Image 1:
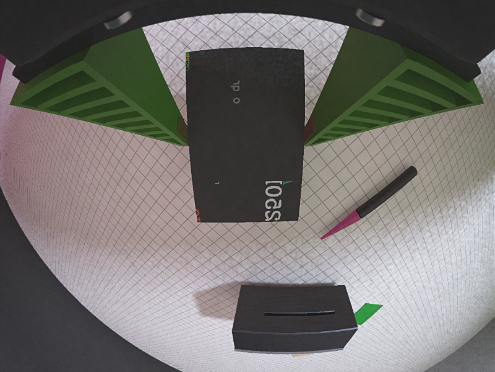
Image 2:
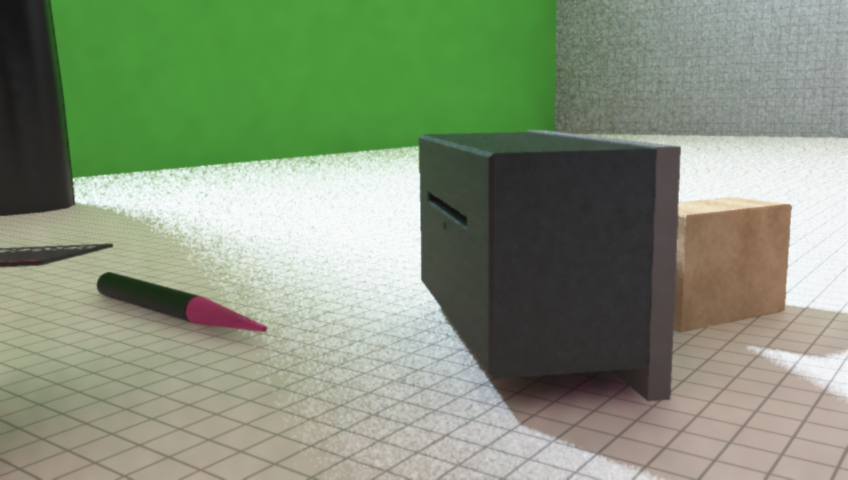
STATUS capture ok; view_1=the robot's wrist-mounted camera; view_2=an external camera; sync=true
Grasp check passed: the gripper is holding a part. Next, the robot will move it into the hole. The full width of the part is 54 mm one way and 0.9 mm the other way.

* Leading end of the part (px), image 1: (247, 222)
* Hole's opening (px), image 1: (300, 314)
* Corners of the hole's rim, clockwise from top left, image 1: (264, 312), (334, 311), (334, 313), (264, 315)
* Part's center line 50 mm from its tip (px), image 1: (246, 123)
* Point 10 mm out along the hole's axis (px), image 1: (302, 307)
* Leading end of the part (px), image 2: (83, 252)
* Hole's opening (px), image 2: (444, 208)
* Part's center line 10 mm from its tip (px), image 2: (31, 254)
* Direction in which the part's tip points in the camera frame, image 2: [0.99, -0.04, 0.16]
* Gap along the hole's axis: 82.8 mm
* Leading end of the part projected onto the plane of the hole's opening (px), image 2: (477, 235)
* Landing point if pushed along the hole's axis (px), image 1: (249, 311)
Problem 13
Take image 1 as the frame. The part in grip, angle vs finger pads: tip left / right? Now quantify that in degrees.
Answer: Right, 1°
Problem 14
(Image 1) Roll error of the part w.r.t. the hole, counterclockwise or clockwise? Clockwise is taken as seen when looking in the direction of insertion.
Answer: Counterclockwise
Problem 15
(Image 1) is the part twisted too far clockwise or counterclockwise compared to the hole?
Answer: counterclockwise
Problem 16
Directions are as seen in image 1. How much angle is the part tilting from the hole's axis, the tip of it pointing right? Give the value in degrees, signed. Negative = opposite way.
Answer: 0
